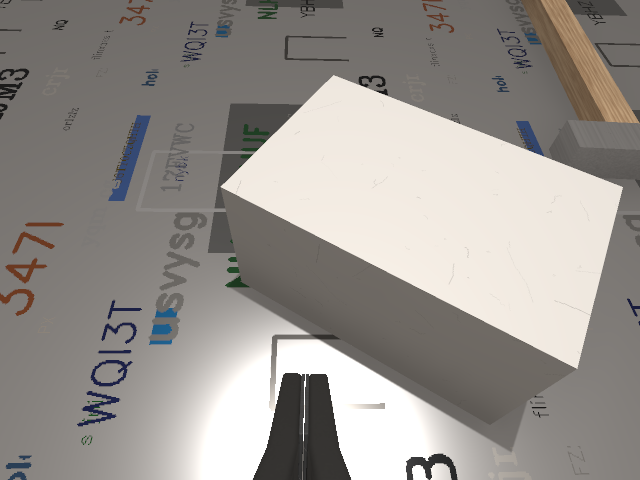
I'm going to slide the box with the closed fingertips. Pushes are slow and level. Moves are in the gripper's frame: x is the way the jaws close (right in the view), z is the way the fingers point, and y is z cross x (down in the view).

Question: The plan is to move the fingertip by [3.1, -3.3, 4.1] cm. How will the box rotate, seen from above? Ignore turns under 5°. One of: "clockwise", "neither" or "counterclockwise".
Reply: neither

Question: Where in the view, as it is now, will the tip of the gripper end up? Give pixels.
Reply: [389, 260]

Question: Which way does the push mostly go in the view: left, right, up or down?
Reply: up
